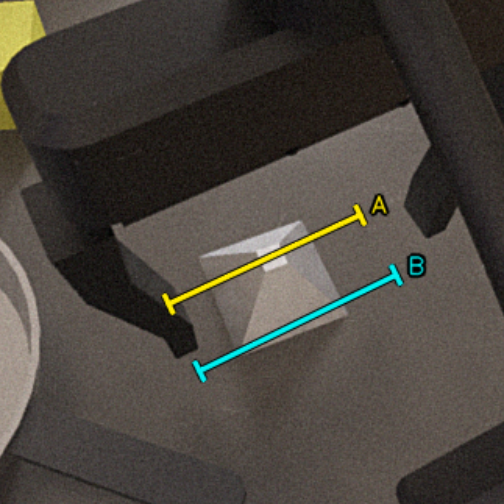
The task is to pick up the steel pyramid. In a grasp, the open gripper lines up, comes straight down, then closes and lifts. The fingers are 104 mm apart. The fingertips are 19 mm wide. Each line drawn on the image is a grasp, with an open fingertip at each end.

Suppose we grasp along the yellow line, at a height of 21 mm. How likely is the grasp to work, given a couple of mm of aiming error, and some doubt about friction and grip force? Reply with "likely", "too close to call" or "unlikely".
unlikely
